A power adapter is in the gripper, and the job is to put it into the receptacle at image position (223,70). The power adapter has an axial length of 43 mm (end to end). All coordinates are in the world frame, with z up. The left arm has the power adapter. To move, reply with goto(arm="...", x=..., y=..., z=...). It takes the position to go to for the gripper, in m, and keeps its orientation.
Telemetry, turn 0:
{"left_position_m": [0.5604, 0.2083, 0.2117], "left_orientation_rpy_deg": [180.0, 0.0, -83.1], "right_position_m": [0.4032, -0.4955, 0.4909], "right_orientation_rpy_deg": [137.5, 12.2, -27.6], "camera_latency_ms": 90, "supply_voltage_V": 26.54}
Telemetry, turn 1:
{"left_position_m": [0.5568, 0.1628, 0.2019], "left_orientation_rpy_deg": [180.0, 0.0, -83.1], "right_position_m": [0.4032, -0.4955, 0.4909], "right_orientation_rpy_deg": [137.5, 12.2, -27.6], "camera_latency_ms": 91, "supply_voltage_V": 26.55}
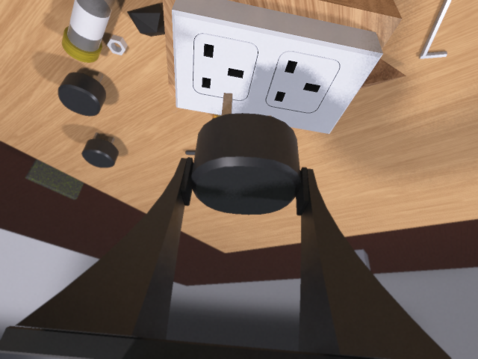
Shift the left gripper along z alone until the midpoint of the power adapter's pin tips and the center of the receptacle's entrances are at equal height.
goto(arm="left", x=0.5568, y=0.1628, z=0.1591)
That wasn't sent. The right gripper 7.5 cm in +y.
goto(arm="right", x=0.4032, y=-0.4205, z=0.4909)
